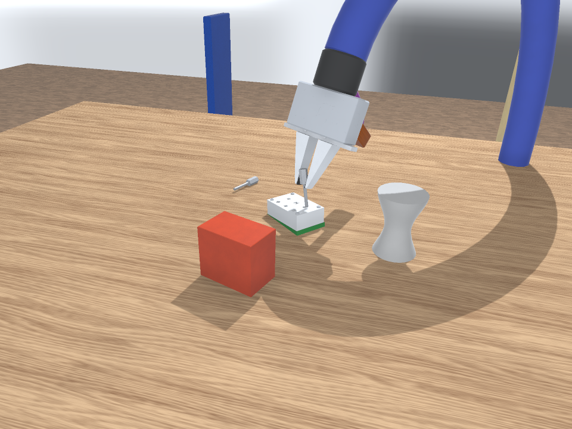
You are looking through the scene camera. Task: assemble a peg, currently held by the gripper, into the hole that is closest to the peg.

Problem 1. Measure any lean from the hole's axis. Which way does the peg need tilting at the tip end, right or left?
Left

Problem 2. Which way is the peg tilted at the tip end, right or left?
Right

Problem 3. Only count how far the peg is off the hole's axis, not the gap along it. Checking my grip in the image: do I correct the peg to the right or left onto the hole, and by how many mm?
Left, 3 mm

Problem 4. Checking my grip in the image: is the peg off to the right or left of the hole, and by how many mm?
Right, 3 mm

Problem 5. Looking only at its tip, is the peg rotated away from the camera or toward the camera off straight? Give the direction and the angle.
Toward the camera, 6°
